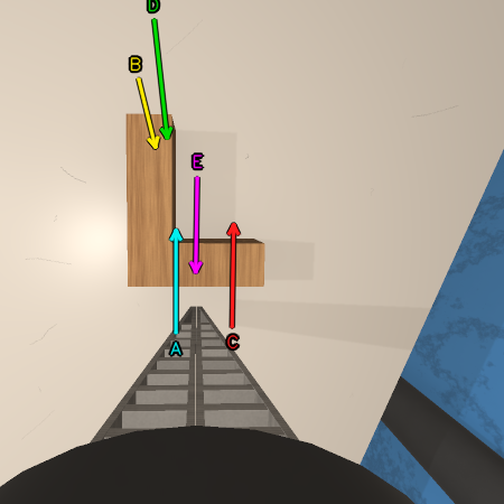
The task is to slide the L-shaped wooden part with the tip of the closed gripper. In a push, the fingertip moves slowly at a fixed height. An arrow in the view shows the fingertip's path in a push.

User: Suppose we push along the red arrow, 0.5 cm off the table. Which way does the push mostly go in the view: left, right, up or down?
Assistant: up

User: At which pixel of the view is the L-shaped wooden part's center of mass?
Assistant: (176, 223)

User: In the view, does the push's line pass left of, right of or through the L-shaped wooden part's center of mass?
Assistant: Right of it

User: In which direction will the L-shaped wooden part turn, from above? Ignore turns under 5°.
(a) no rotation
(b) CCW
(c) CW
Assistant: b
